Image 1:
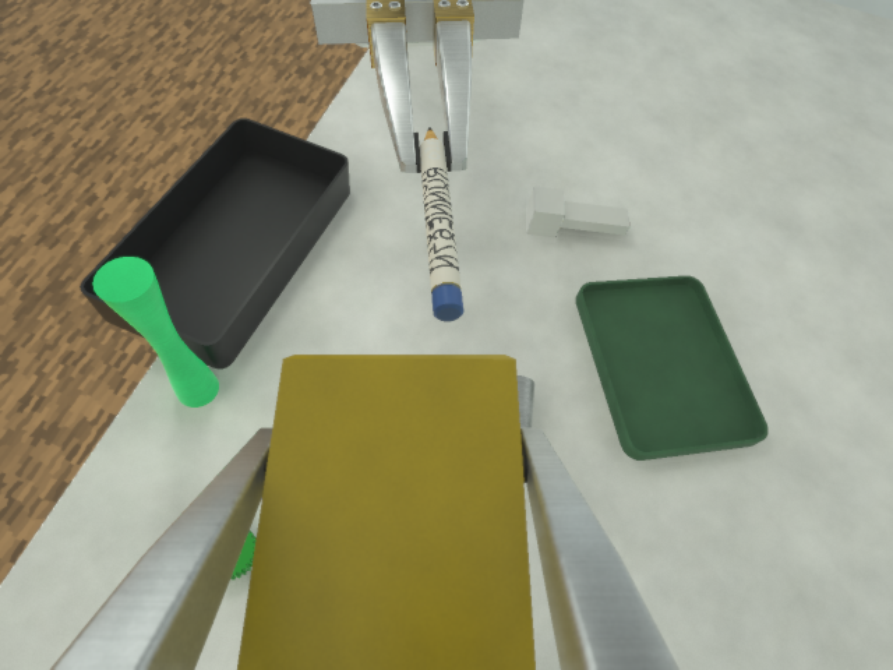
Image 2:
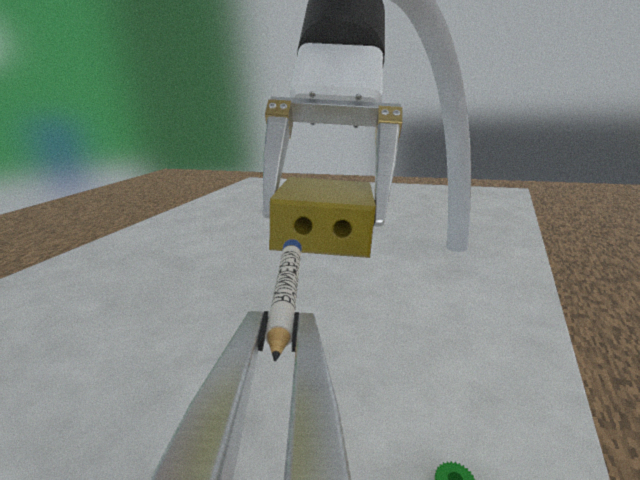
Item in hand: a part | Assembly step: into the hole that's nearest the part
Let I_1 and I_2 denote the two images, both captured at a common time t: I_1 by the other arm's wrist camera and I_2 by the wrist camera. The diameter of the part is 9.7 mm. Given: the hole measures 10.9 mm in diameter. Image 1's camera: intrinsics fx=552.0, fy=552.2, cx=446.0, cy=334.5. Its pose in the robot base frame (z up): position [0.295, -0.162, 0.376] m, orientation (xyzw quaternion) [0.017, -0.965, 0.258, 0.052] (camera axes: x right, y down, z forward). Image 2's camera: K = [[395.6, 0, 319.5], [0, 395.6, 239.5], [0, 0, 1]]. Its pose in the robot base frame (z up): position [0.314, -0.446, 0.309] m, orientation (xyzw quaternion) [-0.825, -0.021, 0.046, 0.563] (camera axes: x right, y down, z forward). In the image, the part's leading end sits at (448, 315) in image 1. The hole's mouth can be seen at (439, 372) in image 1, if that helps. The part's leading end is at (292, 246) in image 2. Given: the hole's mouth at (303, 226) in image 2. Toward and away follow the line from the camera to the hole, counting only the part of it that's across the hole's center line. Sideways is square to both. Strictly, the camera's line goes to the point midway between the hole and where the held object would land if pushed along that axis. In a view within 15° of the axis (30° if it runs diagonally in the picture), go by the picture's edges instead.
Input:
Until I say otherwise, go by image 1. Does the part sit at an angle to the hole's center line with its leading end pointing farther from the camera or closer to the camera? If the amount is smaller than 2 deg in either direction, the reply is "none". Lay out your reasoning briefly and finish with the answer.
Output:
Leading end at (448, 315)
50 mm back along its center line: (437, 199)
If it were straight, that would be at (448, 191)
The difference has a component of 7.1 px farther from the camera
At about 1.91 px/mm, that's 7.1 / 1.91 = 3.7 mm
Its back end leans asin(3.7 / 50) = 4° that way, so its leading end points closer to the camera
So: closer

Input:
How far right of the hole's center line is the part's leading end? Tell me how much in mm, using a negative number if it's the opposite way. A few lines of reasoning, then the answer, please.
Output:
Leading end at (448, 315), hole at (439, 372)
Gap along the axis ≈ 21.8 mm
Pushed straight in, it lands at (449, 379)
Its miss has a component of 10.0 px right
Scale that way ≈ 3.44 px/mm
Offset = 10.0 / 3.44 = 2.9 mm
So: 2.9

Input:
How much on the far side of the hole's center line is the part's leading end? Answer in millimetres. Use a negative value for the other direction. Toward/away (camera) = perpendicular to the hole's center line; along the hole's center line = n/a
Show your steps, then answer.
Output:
Image 1: leading end at (448, 315), hole at (439, 372)
Image 2: leading end at (292, 246), hole at (303, 226)
Let g be the gap along the axis, d the offset away from image 1's camera, and s the offset to the right in image 1
s ≈ 2.9 mm
In image 1 it looks 18.1 mm out along the axis: 0.92 g - 0.4 d = 18.1
In image 2 it looks 12.2 mm out along the axis: 0.31 g + 0.9 d + 0.3 s = 12.2
Solving: g = 21.9 mm, d = 5.1 mm
So: 5.1
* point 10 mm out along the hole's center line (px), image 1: (439, 341)
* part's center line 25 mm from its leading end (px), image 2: (289, 268)
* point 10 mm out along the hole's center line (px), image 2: (301, 231)
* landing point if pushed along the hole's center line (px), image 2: (297, 234)

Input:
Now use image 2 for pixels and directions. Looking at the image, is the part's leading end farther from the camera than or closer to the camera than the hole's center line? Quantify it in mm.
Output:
5.7 mm farther

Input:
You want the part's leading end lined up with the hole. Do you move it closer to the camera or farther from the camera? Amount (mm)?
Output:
5.7 mm closer
